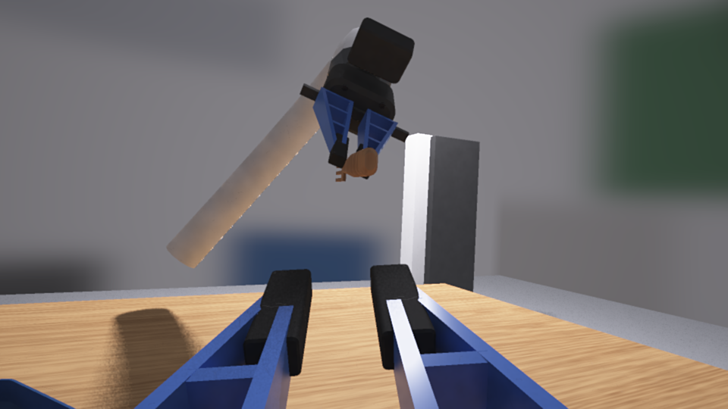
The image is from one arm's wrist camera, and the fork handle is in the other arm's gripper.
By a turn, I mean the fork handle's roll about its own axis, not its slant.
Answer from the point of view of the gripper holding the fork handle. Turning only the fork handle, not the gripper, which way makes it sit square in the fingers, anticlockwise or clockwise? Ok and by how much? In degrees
19.1° anticlockwise

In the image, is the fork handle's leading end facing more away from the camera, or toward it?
Toward

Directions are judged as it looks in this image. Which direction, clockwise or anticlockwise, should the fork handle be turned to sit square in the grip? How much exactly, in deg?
19.1° clockwise

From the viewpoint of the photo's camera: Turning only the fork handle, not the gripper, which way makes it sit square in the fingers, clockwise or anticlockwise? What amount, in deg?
19.1° clockwise
